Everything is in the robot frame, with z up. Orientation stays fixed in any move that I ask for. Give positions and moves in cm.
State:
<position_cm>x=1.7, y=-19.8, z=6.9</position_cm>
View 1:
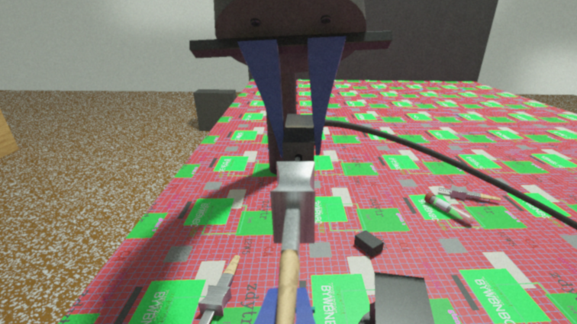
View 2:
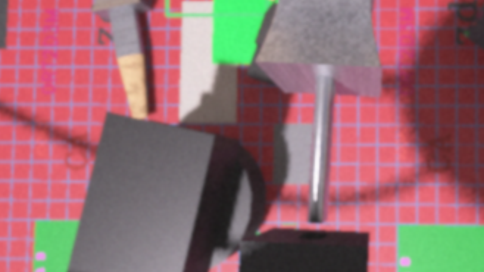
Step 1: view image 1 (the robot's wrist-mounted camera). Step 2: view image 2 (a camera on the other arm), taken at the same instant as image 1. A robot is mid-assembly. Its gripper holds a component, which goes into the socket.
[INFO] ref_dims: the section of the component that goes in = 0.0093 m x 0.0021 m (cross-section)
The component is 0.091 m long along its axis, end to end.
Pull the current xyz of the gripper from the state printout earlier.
x=1.7, y=-19.8, z=6.9
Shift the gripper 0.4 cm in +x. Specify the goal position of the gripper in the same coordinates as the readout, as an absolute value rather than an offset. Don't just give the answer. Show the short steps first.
Now at x=1.7, y=-19.8, z=6.9
Move by x=0.4, y=0.0, z=0.0
x: 1.7 + 0.4 = 2.1
y: -19.8 + 0.0 = -19.8
z: 6.9 + 0.0 = 6.9
Final answer: x=2.1, y=-19.8, z=6.9
